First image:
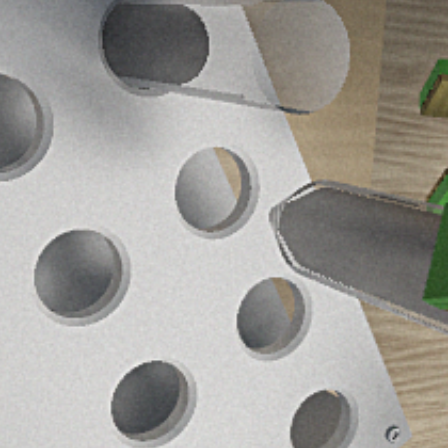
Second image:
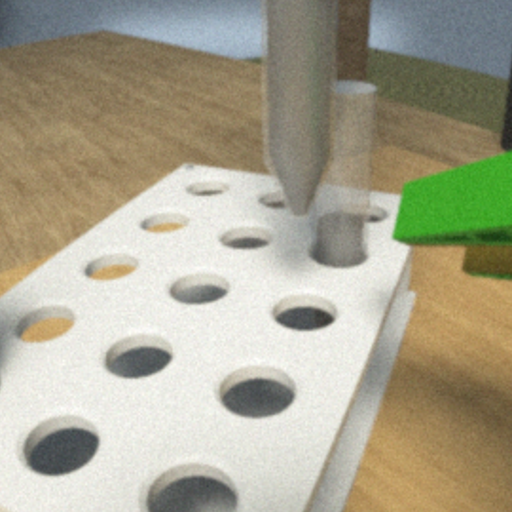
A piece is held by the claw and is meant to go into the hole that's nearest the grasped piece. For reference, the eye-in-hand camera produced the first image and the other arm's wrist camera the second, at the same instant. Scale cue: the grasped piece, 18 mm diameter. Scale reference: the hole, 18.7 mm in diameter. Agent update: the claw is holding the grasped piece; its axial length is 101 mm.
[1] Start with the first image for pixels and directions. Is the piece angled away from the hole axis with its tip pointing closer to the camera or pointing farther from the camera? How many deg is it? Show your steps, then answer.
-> If it were straight, the piece would be seen about 34° from end-on
It's seen about 30° from end-on
Its back end leans 34 - 30 = 4° closer to the camera, so its tip points farther from the camera
So: 4 degrees farther
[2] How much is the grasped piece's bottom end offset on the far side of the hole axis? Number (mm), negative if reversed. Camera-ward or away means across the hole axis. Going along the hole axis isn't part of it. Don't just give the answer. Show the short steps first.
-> The first image: tip at (278, 216), hole at (216, 190)
The second image: tip at (300, 216), hole at (305, 307)
Let g be the gap along the axis, d the offset away from the first image's camera, and s the offset downward in the first image
s ≈ 0.9 mm
In the first image it looks 12.6 mm out along the axis: 0.5 g + 0.87 d = 12.6
In the second image it looks 23.7 mm out along the axis: 0.81 g - 0.53 d - 0.24 s = 23.7
Solving: g = 28.3 mm, d = -1.8 mm
So: -1.8
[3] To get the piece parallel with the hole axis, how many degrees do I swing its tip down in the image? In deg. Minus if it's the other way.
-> 0
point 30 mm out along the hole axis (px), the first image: (291, 215)
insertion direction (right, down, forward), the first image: [-0.57, -0.24, 0.79]
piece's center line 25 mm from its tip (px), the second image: (299, 122)
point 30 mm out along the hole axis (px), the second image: (305, 212)
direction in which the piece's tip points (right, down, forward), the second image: [-0.02, 0.91, 0.41]
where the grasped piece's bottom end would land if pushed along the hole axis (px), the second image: (299, 305)
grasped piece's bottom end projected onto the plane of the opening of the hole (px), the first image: (209, 192)
